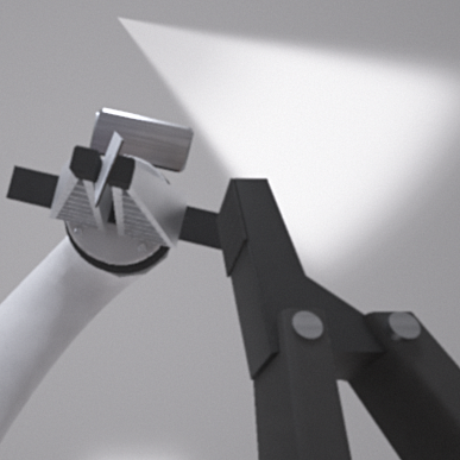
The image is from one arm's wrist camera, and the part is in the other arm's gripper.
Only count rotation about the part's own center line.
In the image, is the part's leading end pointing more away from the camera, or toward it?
toward
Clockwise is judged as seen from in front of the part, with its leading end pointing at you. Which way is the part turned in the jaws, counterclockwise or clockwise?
clockwise
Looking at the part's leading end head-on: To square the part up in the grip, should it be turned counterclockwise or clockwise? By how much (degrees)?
counterclockwise, 10 degrees
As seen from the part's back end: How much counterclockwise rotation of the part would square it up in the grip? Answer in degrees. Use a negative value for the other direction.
-10
